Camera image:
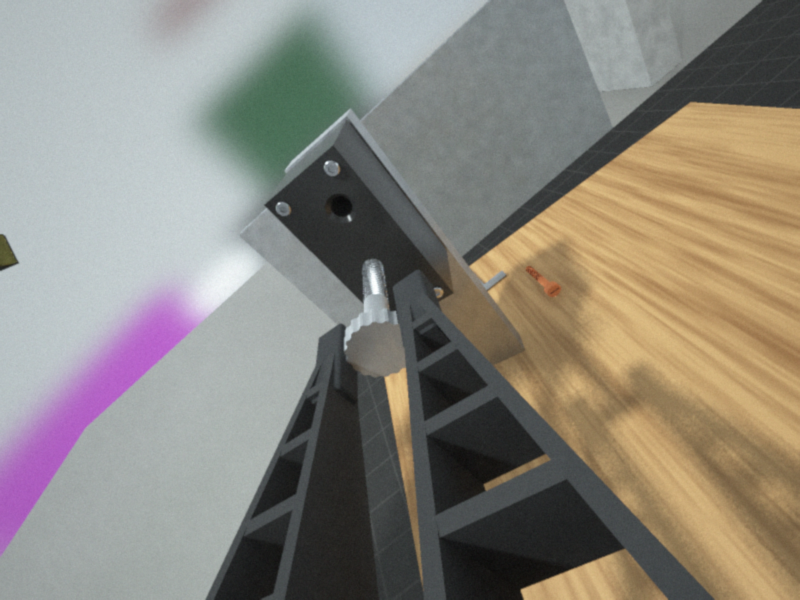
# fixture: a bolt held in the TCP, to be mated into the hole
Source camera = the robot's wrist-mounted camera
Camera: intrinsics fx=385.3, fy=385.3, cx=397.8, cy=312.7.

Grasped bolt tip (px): (372, 267)
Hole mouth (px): (340, 208)
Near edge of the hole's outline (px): (342, 198)
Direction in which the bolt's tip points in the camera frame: [-0.10, -0.55, 0.83]
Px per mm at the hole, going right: 2.7
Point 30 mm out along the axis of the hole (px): (328, 246)
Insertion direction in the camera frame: [0.02, -0.62, 0.78]
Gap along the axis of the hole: 18.5 mm
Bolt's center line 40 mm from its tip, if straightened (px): (363, 341)
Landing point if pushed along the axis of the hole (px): (375, 243)

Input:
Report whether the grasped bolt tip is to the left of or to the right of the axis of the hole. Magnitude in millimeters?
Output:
Right, 16.2 mm

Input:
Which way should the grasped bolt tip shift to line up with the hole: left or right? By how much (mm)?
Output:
Left, 16.2 mm

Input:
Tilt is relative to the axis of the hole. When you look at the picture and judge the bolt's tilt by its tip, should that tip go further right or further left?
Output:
The tip should go further right.

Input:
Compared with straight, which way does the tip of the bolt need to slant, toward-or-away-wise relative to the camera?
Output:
Toward the camera

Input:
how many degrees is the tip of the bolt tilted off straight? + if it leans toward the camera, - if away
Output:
-6.1°

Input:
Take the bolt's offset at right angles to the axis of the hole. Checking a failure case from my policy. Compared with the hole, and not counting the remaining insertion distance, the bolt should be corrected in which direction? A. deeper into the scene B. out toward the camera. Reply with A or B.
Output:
B
